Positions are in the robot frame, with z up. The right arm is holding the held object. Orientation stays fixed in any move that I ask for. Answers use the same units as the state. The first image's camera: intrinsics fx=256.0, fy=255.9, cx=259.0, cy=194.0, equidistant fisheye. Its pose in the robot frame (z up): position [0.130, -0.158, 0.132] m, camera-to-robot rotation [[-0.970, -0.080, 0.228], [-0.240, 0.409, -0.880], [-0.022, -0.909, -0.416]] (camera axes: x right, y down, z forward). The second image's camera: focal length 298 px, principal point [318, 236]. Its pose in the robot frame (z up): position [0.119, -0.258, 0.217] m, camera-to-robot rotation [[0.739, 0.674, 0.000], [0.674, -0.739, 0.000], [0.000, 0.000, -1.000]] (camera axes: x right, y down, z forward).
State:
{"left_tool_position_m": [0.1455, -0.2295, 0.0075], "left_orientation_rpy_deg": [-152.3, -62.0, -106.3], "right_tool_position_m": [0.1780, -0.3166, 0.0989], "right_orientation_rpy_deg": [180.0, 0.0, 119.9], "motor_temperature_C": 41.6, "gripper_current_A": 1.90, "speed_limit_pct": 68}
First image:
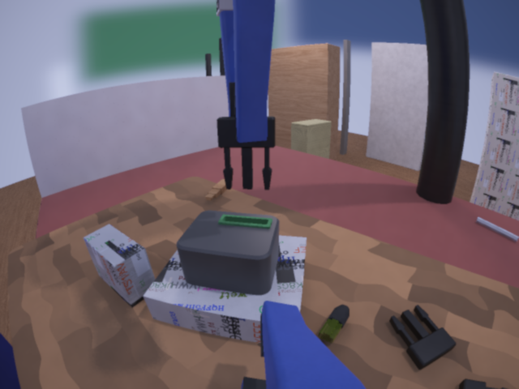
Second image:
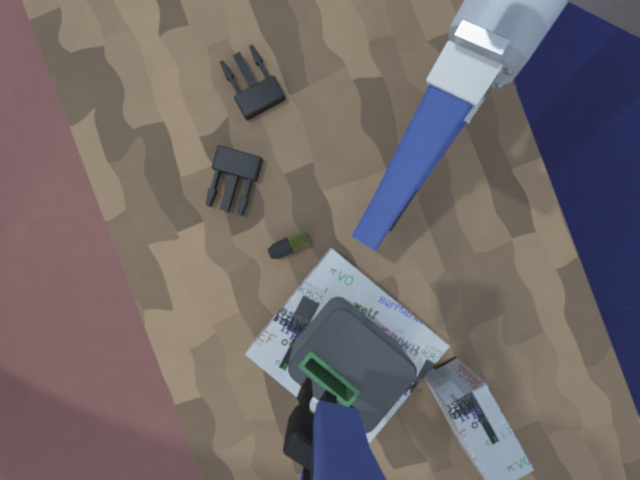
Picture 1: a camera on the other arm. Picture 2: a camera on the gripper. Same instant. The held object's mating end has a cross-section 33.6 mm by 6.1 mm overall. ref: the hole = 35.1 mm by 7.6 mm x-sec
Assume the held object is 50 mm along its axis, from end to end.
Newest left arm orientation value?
[-152.3, -62.0, -106.3]
